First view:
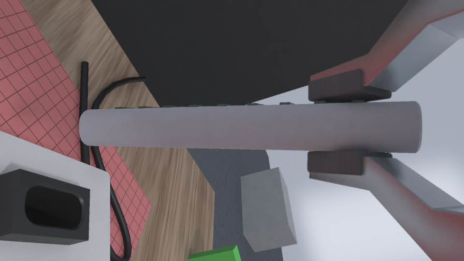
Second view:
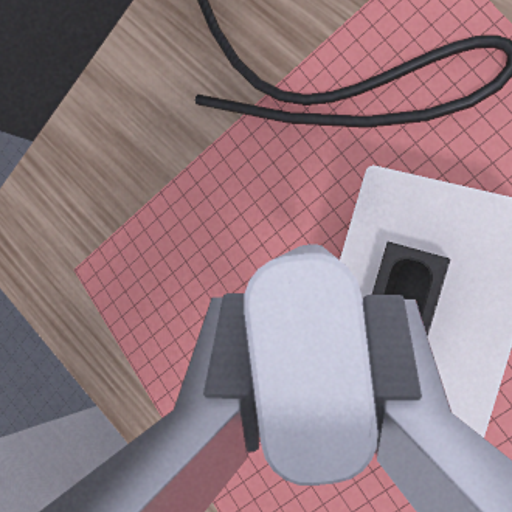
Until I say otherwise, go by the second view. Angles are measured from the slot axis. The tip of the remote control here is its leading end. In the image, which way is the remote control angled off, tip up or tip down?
Tip up
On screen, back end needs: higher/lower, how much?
Higher, 5°
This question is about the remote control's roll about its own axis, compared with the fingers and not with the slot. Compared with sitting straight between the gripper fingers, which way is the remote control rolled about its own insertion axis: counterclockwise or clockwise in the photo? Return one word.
counterclockwise
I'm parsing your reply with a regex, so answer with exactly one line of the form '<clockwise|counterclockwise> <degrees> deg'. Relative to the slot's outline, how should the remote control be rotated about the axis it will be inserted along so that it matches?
clockwise 23 deg
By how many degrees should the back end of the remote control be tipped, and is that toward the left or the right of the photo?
17°, toward the left.
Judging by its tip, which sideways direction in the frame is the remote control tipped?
Left
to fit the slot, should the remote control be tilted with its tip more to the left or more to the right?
right
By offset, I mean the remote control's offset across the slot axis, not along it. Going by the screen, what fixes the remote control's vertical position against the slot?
Bring it lower
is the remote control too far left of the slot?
yes
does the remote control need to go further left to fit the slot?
no
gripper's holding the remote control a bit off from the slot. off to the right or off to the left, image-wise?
to the left
